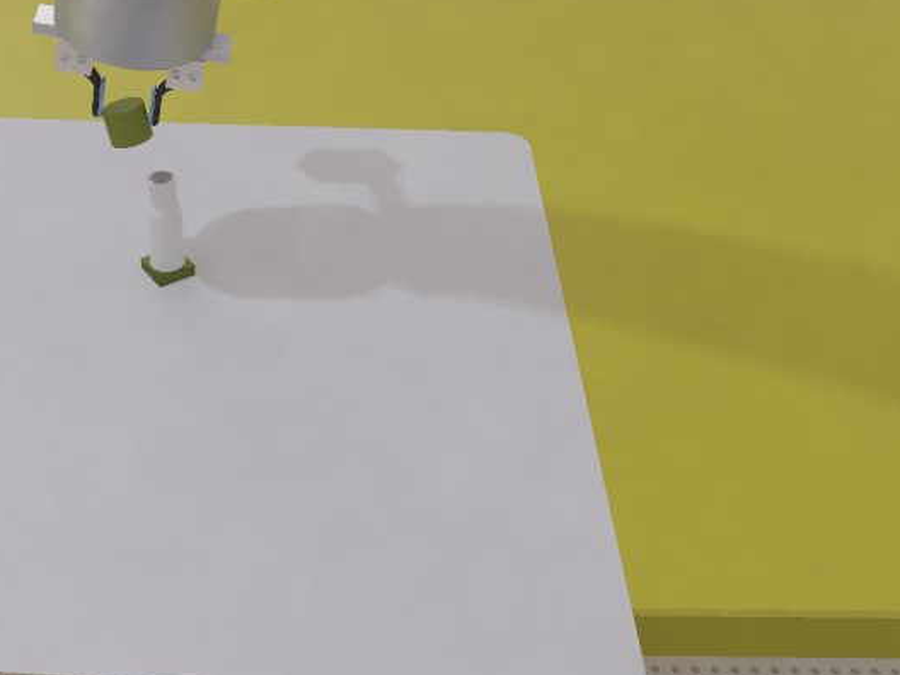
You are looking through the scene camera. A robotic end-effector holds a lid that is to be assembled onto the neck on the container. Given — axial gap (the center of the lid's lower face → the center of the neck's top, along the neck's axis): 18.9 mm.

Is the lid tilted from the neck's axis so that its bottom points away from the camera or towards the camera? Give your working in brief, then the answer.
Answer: If it were straight, the lid would be seen about 61° from end-on
It's seen about 70° from end-on
Its back end leans 70 - 61 = 9° away from the camera, so its bottom points towards the camera
Answer: towards
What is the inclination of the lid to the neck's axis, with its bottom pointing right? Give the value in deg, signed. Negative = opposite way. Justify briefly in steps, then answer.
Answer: Bottom at (132, 139)
10 mm back along its center line: (126, 120)
If it were straight, that would be at (130, 121)
The difference has a component of 3.8 px left
At about 2.01 px/mm, that's 3.8 / 2.01 = 1.9 mm
Its back end leans asin(1.9 / 10) = 11° that way, so its bottom points right
Answer: 11
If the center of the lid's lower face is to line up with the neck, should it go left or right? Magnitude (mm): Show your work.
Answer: Bottom at (132, 139), neck at (161, 177)
Gap along the axis ≈ 18.9 mm
Pushed straight on, it lands at (135, 171)
Its miss has a component of 25.5 px left
Scale that way ≈ 1.96 px/mm
Offset = 25.5 / 1.96 = 13.0 mm
Answer: 13.0 mm right
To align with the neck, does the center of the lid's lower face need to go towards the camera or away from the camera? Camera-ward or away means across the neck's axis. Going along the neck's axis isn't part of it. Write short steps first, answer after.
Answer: Bottom at (132, 139), neck at (161, 177)
Gap along the axis ≈ 18.9 mm
Pushed straight on, it lands at (135, 171)
Its miss has a component of 7.8 px away from the camera
Scale that way ≈ 1.02 px/mm
Offset = 7.8 / 1.02 = 7.6 mm
Answer: towards
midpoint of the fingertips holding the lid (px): (125, 118)
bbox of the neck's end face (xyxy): [147, 169, 175, 184]
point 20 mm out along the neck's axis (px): (158, 142)
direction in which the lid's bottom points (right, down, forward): [0.21, 0.84, 0.50]
